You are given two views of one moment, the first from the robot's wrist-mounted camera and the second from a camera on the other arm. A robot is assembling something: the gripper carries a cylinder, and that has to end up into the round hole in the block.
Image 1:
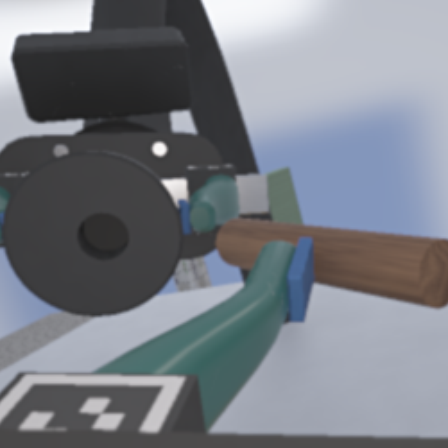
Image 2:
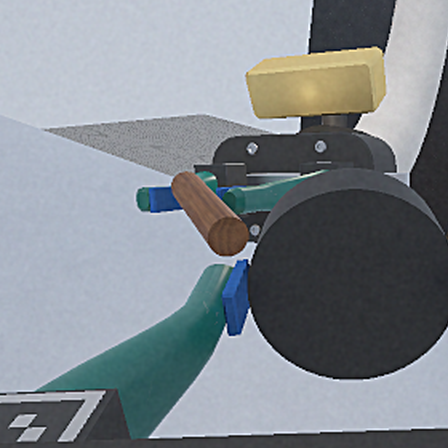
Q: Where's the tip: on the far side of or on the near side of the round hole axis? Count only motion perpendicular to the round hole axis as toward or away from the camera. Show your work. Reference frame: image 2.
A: Tip at (228, 237), round hole at (342, 258)
Gap along the axis ≈ 21.3 mm
Pushed straight in, it lands at (212, 269)
Its miss has a component of 40.4 px to the far side
Scale that way ≈ 4.06 px/mm
Offset = 40.4 / 4.06 = 10.0 mm
Final answer: far side
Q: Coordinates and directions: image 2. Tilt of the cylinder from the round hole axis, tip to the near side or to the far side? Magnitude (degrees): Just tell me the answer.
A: 7 degrees to the near side
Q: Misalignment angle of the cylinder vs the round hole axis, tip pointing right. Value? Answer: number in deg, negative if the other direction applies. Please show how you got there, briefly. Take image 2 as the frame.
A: Tip at (228, 237)
50 mm back along its center line: (191, 192)
If it were straight, that would be at (253, 187)
The difference has a component of 58.5 px left
At about 2.94 px/mm, that's 58.5 / 2.94 = 19.9 mm
Its back end leans asin(19.9 / 50) = 23° that way, so its tip points right
Final answer: +23
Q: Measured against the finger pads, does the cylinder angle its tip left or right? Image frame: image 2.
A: right
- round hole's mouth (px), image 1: (103, 236)
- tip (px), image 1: (237, 242)
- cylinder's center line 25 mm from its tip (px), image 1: (306, 253)
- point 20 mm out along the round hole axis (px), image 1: (96, 249)
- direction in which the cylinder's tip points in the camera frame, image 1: [-0.68, -0.12, 0.72]
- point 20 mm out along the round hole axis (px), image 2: (341, 229)
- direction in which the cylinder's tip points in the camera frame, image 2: [0.39, 0.37, -0.84]
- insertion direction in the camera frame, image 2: [-0.02, 0.41, -0.91]
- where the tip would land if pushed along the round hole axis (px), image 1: (226, 230)
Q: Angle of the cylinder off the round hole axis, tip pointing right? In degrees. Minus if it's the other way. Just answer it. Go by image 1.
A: -24
